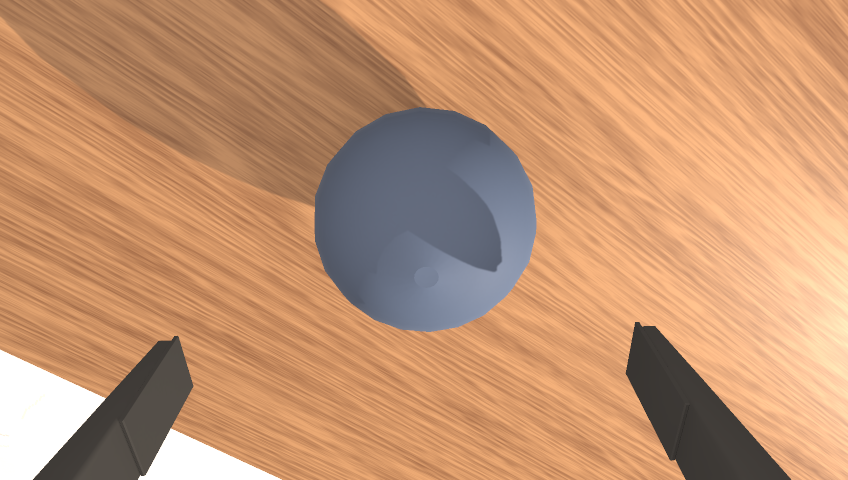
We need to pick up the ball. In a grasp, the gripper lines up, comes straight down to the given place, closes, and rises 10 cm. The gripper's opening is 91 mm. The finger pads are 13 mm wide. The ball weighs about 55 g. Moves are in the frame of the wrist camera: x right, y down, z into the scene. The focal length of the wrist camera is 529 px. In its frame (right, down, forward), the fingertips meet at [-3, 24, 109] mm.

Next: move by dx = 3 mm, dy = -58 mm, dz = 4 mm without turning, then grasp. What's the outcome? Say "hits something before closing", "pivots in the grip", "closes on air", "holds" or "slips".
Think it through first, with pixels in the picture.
Open fingertips: [211, 86] and [636, 73]
Their height above the table: 35 mm
Way in: clear.
Between the pads: nothing. They close 3 mm to the side of it.
Answer: closes on air
